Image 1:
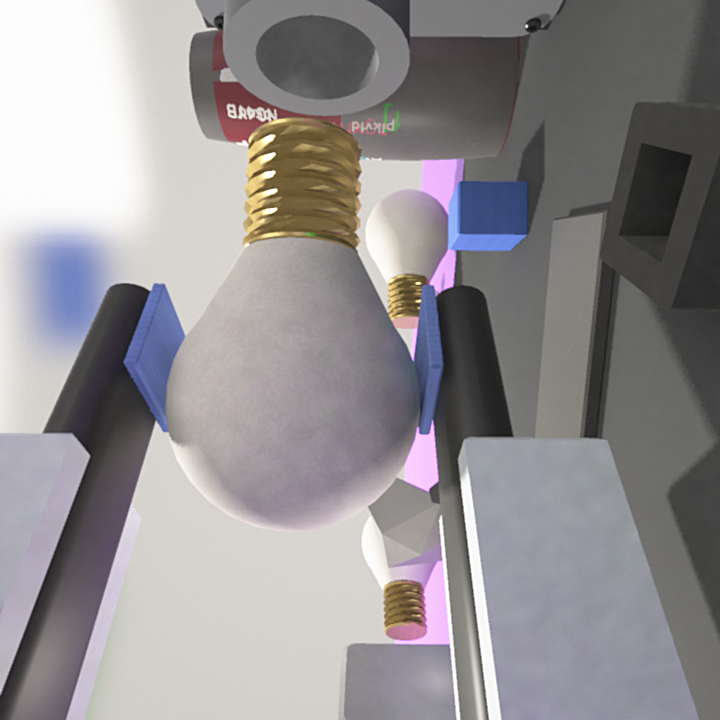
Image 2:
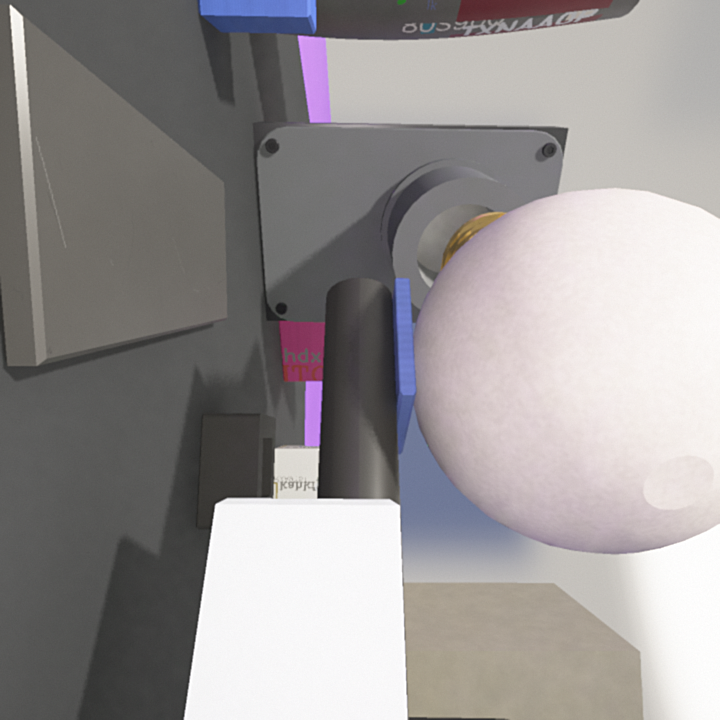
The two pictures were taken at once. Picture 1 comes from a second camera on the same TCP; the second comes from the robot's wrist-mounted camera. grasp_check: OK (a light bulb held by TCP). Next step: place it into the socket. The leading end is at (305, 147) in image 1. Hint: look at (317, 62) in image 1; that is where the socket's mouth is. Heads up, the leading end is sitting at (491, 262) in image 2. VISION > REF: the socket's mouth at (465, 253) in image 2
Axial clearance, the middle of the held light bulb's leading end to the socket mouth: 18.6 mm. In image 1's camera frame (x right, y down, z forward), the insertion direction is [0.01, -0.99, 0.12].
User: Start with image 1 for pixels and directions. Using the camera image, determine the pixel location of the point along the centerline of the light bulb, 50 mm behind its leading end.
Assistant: (297, 367)
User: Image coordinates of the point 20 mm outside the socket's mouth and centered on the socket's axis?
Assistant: (315, 146)
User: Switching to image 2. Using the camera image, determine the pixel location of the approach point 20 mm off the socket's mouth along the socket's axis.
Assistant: (480, 274)
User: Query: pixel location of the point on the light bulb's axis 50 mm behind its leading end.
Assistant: (564, 349)
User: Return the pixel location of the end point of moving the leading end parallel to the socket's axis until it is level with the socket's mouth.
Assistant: (475, 243)
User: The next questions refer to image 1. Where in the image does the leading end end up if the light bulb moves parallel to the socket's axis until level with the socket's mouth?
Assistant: (307, 70)
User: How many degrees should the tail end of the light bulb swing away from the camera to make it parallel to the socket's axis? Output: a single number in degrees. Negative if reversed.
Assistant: 0
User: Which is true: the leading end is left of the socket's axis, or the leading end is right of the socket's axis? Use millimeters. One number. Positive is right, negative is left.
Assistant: -2.3
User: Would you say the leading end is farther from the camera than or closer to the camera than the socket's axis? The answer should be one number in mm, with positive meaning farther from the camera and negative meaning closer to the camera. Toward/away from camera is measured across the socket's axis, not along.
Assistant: 3.1
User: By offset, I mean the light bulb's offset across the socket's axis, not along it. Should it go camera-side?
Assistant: Yes.
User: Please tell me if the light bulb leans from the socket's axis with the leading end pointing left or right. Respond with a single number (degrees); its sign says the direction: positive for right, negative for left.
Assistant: 0
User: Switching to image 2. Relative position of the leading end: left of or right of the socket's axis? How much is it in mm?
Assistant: right, 2.7 mm
